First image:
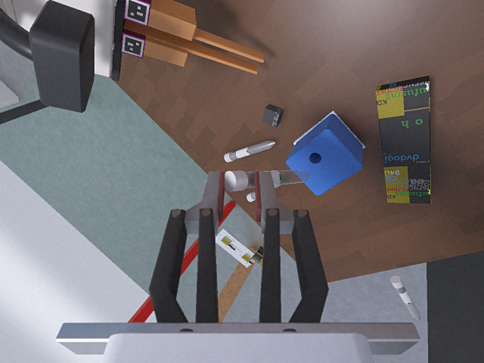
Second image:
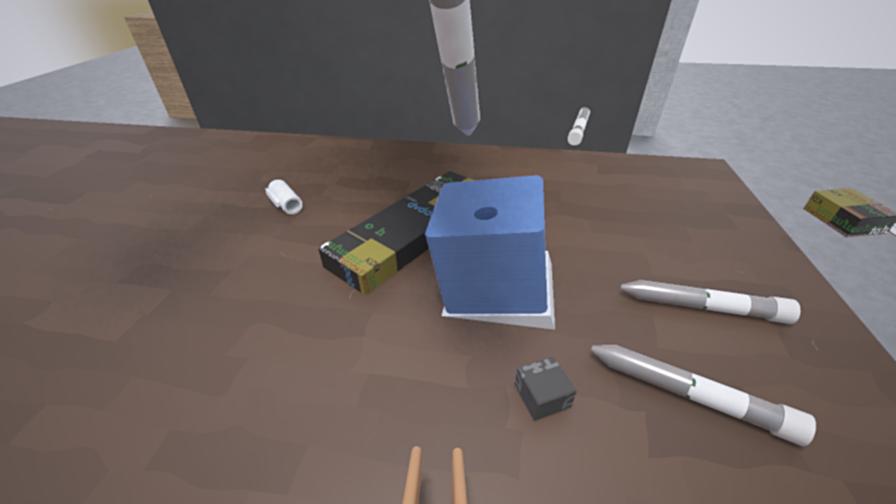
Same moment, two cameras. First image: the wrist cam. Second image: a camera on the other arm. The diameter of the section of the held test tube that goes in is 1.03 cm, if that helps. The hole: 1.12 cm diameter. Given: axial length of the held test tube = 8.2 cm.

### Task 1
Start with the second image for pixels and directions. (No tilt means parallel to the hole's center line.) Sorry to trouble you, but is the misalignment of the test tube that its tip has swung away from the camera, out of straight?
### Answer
Yes
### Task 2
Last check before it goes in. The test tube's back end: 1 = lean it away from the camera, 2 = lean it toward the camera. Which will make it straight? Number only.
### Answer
1
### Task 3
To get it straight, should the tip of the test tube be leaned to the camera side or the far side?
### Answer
Lean it 34° to the camera side.
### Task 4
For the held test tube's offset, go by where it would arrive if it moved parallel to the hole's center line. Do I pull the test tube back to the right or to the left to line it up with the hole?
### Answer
right
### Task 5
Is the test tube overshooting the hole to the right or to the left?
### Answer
left
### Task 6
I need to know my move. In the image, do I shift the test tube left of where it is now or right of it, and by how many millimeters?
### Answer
Right of it, 2.4 mm
